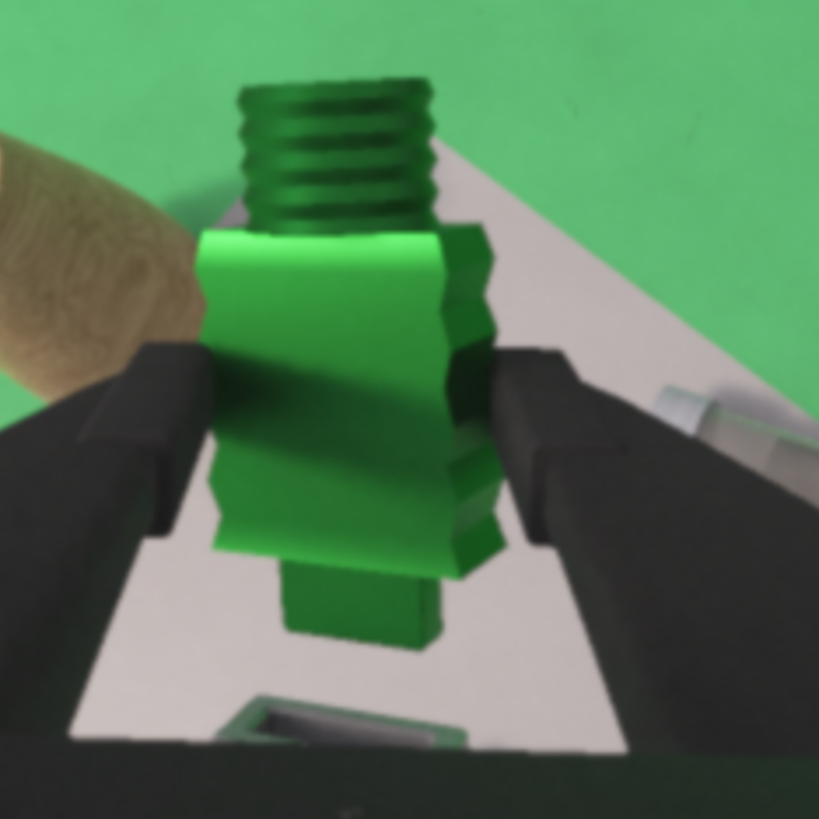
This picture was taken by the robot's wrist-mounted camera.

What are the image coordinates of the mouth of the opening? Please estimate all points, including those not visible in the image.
(339, 731)

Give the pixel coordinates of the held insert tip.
(362, 634)

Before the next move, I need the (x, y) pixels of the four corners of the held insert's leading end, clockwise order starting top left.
(285, 632), (307, 617), (441, 637), (421, 652)

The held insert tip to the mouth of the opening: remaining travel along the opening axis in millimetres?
8.2 mm

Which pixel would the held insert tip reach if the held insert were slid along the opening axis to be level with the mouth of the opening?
(362, 703)

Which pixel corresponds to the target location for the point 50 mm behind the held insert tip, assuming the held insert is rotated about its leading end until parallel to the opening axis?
(362, 205)

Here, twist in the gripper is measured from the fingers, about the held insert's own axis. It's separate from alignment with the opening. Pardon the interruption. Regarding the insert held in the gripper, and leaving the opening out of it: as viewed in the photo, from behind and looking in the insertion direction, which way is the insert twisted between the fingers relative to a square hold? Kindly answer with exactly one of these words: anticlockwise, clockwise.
clockwise

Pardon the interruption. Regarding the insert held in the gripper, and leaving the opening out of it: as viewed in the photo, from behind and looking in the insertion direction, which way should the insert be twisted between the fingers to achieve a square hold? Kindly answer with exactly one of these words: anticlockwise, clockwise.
anticlockwise

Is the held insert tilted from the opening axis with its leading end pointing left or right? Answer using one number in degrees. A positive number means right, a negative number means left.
+3

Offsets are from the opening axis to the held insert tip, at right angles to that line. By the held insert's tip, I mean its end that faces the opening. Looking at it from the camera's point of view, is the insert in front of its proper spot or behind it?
behind

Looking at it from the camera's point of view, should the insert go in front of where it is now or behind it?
front

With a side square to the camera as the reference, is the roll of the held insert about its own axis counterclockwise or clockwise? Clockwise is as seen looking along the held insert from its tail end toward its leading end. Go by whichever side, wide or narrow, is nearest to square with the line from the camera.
clockwise

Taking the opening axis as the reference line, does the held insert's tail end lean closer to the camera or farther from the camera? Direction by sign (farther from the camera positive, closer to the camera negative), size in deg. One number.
+1

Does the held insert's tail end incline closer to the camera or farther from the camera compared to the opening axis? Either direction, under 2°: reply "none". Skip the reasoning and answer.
none

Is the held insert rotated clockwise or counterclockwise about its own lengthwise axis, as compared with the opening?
clockwise

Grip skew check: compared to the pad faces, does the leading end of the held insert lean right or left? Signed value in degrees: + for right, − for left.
+4
